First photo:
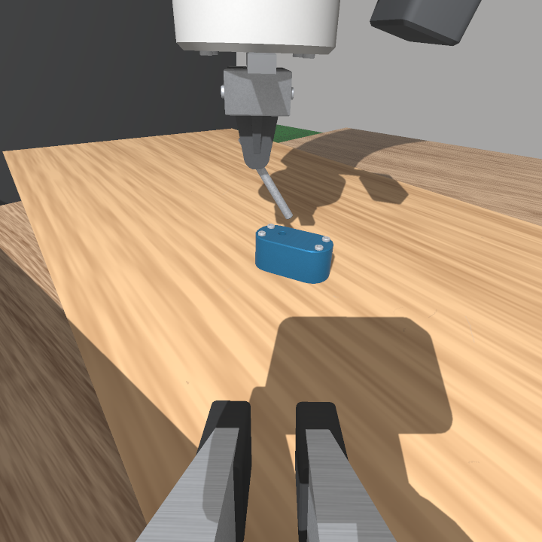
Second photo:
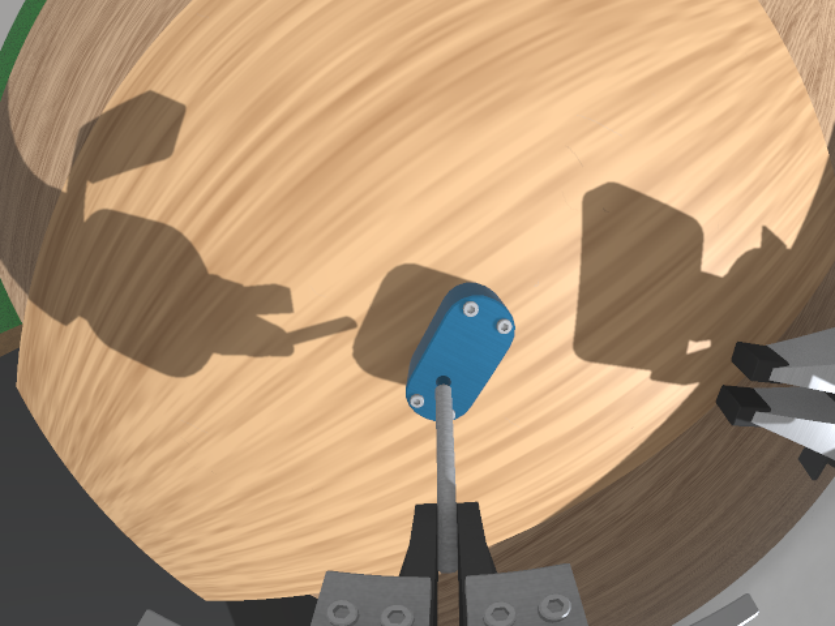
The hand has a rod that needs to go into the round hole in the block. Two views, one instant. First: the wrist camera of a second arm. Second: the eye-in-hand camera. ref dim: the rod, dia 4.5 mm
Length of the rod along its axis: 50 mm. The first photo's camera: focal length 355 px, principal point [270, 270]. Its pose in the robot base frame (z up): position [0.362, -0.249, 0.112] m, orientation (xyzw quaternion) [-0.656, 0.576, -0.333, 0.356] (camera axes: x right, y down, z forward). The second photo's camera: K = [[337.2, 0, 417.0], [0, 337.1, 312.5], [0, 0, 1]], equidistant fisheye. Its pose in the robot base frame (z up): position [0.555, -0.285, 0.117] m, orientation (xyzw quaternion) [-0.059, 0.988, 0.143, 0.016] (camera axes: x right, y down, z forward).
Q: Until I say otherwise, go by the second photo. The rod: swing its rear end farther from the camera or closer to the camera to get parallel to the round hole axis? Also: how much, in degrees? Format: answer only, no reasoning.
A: 32 degrees closer
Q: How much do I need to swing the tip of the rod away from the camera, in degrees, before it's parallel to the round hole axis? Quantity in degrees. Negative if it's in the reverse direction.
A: +32
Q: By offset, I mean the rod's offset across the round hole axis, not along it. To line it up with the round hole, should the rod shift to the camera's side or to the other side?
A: the other side
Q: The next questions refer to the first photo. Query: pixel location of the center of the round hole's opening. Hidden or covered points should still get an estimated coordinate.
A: [282, 233]
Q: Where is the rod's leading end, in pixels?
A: [289, 217]
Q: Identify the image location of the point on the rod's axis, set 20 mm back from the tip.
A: [271, 187]
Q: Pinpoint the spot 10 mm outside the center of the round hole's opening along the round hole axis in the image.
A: [283, 217]
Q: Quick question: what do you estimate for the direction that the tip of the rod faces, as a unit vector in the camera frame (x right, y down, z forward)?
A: [0.50, 0.72, 0.48]
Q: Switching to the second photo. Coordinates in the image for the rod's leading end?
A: [443, 387]
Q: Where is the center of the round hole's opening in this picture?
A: [443, 382]
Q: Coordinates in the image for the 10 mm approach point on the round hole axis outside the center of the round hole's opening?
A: [443, 399]
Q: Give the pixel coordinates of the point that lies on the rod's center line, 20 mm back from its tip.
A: [445, 454]
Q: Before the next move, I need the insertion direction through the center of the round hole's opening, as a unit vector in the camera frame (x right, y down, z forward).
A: [0.05, -0.28, 0.96]
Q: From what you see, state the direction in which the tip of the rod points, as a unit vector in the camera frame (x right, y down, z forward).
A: [0.01, -0.74, 0.67]
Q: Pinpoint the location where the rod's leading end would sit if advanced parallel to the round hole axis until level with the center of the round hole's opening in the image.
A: [442, 371]
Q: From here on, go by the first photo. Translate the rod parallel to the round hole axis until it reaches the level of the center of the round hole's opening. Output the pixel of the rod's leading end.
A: [288, 233]
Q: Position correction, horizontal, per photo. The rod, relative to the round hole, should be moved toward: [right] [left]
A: Left
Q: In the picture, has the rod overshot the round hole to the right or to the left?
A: It has overshot to the right.
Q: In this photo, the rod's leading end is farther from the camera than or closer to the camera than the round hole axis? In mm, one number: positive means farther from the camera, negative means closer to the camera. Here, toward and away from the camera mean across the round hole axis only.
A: +0.5
